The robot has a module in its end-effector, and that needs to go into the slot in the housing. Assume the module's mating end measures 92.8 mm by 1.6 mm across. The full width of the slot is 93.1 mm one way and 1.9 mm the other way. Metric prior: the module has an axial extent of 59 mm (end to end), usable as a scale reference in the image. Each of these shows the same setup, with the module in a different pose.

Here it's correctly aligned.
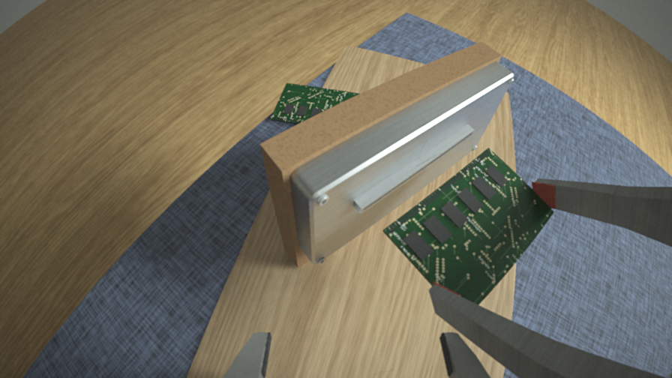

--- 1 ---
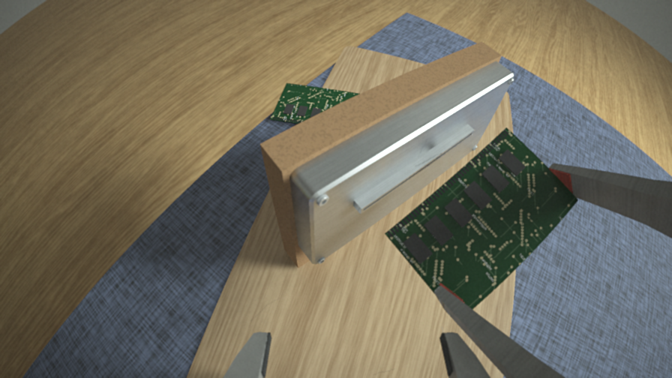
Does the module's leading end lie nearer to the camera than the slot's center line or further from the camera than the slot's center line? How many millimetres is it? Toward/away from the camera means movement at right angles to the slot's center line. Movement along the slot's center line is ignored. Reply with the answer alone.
nearer, 6 mm
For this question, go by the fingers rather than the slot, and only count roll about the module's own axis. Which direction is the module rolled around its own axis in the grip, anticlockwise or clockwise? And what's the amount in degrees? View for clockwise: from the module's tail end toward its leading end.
anticlockwise, 6°
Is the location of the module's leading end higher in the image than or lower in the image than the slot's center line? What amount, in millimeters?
higher, 5 mm
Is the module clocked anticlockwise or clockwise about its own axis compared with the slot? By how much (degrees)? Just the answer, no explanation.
anticlockwise, 21°
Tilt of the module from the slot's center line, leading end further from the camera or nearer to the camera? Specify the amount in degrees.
further, 2°
